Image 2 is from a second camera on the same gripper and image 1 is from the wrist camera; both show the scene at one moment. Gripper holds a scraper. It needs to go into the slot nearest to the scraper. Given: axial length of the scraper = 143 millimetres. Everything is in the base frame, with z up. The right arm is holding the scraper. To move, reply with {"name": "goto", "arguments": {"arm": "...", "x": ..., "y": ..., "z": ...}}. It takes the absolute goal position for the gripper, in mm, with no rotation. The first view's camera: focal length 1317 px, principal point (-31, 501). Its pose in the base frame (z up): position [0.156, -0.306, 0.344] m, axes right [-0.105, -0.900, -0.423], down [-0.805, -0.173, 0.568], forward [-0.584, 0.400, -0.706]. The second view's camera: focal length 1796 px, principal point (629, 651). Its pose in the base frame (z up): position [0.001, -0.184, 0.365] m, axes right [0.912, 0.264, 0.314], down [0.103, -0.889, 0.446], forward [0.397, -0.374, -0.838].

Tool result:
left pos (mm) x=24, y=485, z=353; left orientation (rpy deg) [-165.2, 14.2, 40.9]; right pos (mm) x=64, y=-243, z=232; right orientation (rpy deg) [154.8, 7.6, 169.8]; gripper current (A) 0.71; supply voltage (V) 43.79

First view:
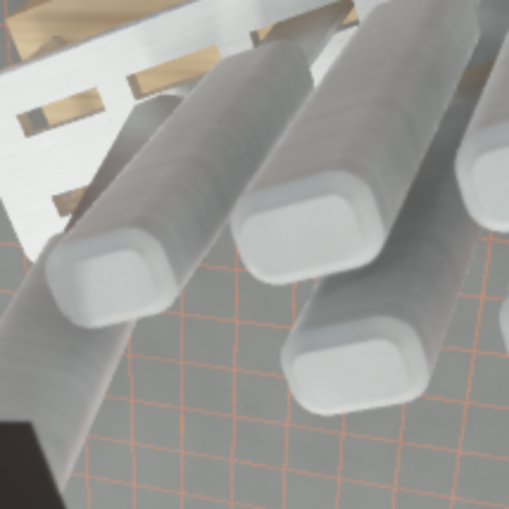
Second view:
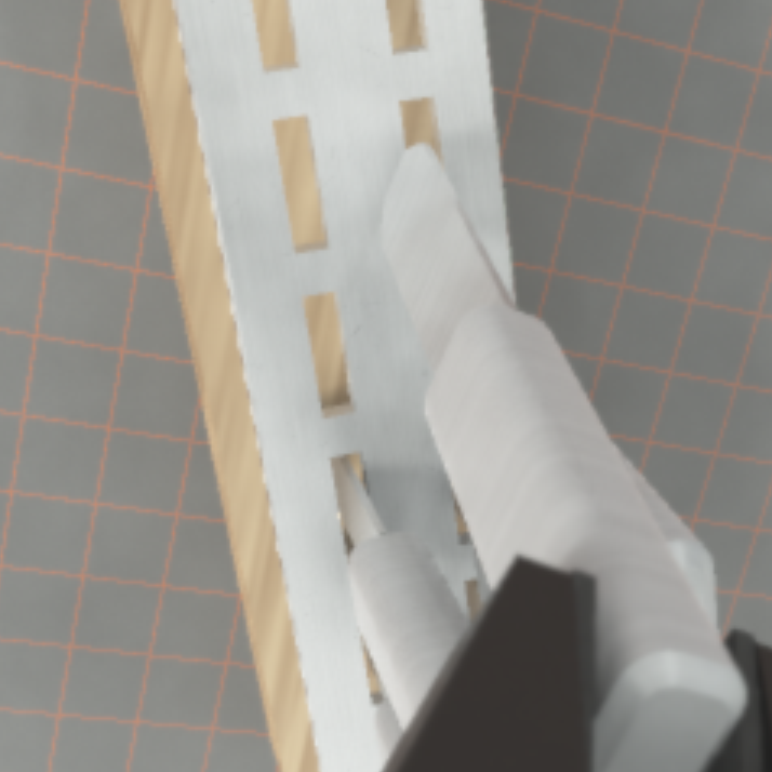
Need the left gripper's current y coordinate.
485

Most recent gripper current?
0.71 A

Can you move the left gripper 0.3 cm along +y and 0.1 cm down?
{"name": "goto", "arguments": {"arm": "left", "x": 24, "y": 488, "z": 352}}

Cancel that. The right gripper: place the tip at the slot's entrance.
{"name": "goto", "arguments": {"arm": "right", "x": 68, "y": -241, "z": 231}}
